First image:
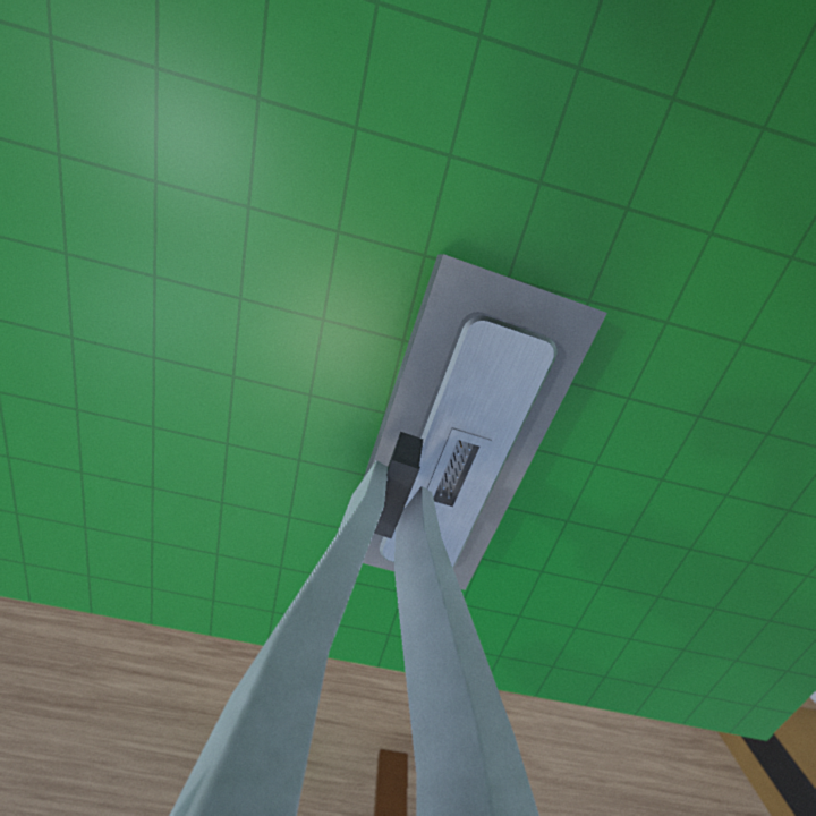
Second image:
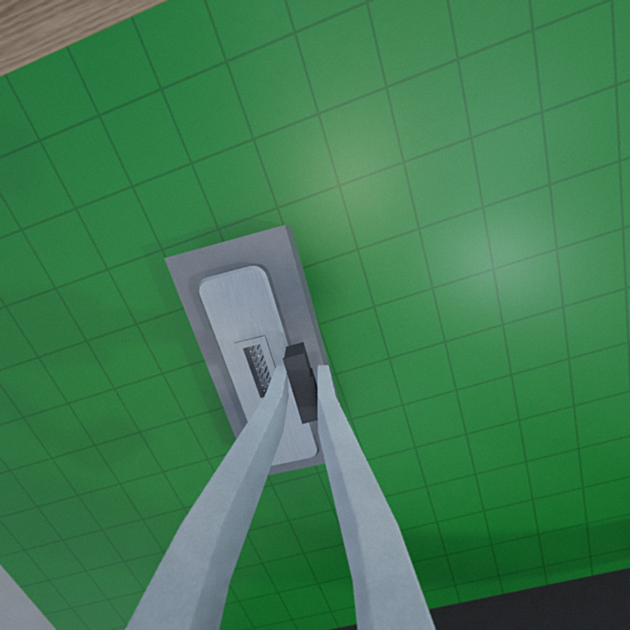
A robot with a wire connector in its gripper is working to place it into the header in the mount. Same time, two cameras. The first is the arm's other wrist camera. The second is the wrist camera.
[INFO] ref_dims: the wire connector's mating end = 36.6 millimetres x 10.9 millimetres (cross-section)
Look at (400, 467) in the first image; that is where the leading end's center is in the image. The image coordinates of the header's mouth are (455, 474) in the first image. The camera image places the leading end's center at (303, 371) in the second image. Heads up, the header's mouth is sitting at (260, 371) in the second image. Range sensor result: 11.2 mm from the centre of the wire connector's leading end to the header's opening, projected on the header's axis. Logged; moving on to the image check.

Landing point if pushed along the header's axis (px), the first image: (400, 455)
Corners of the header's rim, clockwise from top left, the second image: (242, 348), (260, 343), (276, 394), (260, 398)
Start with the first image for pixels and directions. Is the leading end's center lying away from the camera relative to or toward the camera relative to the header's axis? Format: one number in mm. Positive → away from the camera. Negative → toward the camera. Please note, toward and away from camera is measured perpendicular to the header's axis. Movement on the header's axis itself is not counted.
-12.7
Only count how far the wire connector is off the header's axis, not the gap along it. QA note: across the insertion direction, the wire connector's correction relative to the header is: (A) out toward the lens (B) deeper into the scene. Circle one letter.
B
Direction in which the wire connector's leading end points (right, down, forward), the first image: [0.11, -0.41, 0.90]
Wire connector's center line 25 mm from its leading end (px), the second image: (303, 389)
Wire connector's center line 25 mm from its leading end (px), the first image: (391, 501)
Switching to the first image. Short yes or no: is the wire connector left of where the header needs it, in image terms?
Yes
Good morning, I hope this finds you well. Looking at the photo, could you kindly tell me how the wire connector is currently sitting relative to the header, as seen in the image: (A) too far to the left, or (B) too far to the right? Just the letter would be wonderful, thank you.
A
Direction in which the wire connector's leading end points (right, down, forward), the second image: [-0.04, -0.18, 0.98]
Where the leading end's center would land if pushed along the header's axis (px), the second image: (303, 363)
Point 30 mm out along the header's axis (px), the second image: (249, 396)
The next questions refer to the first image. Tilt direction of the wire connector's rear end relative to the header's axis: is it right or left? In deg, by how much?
Left, 6 degrees
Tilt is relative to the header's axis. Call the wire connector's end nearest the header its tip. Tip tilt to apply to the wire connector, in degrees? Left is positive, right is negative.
+6°
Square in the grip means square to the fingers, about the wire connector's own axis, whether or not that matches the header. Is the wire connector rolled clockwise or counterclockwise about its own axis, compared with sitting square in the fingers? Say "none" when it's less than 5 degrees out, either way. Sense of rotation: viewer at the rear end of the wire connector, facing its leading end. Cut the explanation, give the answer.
Counterclockwise
